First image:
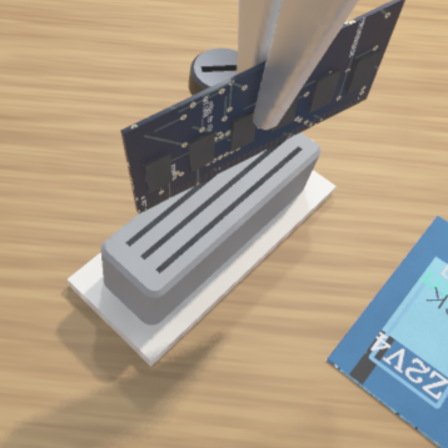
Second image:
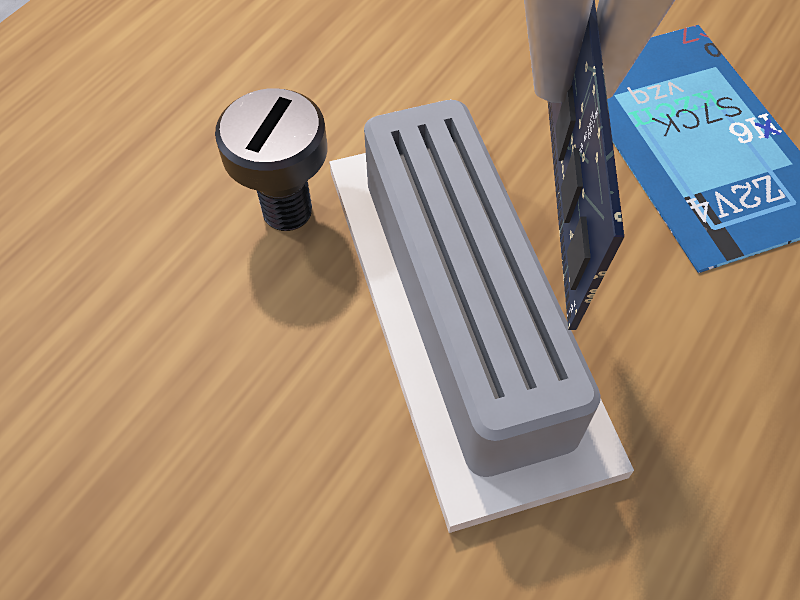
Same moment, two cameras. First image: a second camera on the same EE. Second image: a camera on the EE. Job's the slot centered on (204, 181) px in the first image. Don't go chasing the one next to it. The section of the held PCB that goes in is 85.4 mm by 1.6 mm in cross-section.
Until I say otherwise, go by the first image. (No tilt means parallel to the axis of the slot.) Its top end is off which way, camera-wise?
Toward the camera.
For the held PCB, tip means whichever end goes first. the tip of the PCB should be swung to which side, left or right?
left
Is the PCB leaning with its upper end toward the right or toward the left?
Its upper end is leaning toward the left.
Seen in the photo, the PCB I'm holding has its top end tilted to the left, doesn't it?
Yes
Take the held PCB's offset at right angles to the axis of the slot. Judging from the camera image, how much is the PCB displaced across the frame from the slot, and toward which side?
15.0 mm toward the right
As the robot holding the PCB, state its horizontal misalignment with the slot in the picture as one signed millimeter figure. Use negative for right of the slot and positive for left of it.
-15.0 mm
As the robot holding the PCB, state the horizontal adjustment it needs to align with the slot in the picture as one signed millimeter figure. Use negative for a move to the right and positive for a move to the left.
+15.0 mm
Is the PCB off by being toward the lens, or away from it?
Toward the lens, 17.0 mm.
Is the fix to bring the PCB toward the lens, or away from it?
Away from the lens, 17.0 mm.
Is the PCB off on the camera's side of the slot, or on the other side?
the camera's side
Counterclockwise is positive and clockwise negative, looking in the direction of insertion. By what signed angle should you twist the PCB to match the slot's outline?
+17°
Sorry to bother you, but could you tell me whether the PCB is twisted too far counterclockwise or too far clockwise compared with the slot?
Clockwise
